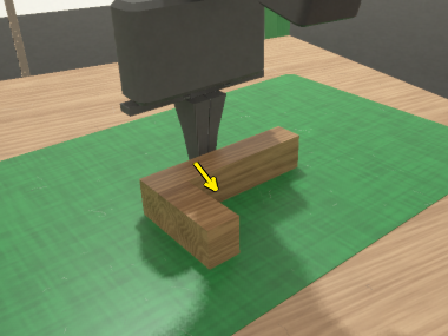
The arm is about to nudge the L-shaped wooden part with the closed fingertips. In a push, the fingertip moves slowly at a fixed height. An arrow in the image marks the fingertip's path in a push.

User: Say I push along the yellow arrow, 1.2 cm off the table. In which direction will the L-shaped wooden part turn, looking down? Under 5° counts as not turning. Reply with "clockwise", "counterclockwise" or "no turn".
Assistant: no turn
